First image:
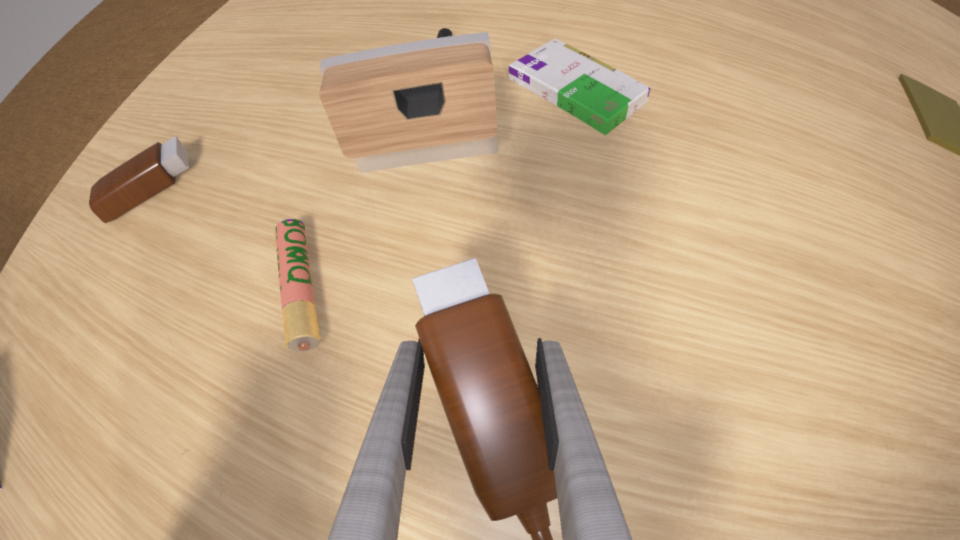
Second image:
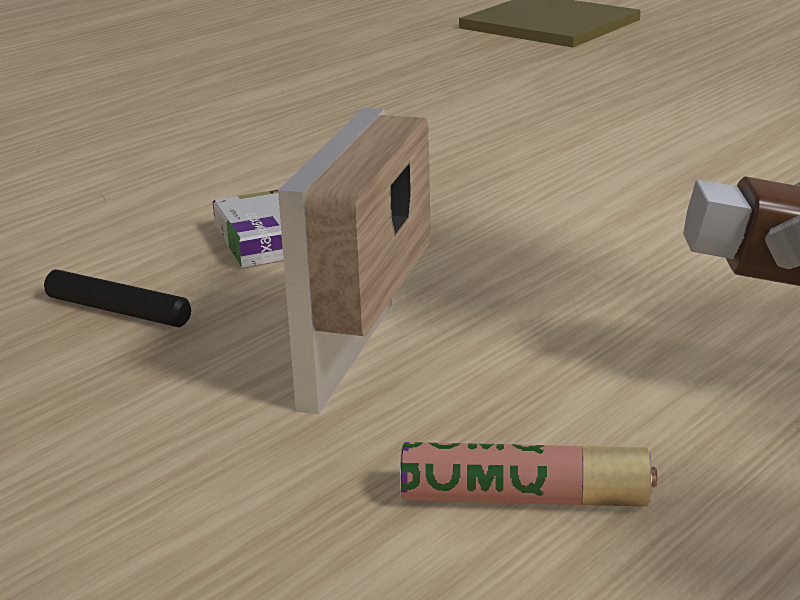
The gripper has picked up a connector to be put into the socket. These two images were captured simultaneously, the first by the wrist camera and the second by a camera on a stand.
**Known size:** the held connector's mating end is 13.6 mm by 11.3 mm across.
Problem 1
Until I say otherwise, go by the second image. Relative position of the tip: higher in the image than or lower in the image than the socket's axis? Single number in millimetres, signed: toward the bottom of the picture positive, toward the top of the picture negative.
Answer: -1.4
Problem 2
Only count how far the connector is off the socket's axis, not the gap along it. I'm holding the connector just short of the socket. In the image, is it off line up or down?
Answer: up
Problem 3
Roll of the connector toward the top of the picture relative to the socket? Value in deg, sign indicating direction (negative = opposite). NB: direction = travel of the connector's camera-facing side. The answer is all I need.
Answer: 5
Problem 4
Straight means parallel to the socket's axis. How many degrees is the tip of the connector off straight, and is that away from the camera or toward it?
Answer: 17°, toward the camera
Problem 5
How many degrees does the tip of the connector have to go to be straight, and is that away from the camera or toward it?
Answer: 17°, away from the camera
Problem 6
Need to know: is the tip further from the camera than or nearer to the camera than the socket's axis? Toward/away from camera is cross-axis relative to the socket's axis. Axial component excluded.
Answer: Further
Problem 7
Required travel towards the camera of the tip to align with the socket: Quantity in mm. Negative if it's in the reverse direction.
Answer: 3.4
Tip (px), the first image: (444, 276)
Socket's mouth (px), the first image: (420, 102)
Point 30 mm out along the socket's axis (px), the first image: (422, 177)
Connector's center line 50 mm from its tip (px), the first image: (528, 501)
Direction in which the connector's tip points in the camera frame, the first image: [-0.34, -0.89, 0.31]
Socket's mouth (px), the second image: (400, 199)
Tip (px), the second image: (693, 216)
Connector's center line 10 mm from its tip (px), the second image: (743, 225)
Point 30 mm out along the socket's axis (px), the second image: (543, 211)
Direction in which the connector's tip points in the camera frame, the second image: [-0.98, -0.17, -0.02]
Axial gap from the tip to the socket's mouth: 59.3 mm
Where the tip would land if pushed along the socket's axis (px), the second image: (405, 193)
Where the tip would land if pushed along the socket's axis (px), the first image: (432, 100)
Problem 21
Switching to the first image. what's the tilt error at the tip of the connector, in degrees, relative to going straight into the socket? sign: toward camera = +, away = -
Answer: +10°
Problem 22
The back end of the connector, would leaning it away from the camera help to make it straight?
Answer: No
